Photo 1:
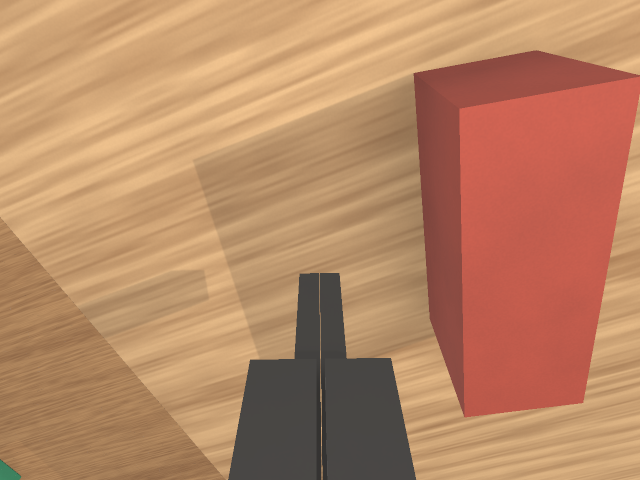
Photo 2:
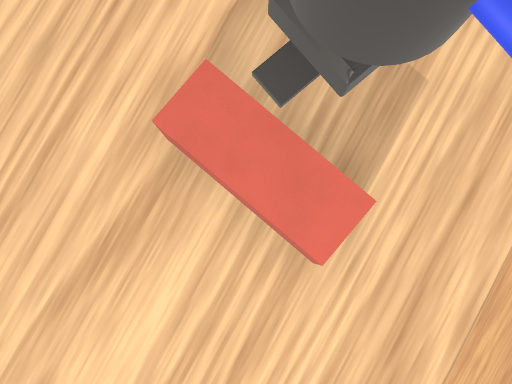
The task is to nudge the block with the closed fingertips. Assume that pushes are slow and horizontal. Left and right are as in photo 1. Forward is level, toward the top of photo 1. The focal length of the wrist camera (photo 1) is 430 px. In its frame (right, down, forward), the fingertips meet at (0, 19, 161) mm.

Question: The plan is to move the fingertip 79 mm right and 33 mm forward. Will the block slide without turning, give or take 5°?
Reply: No
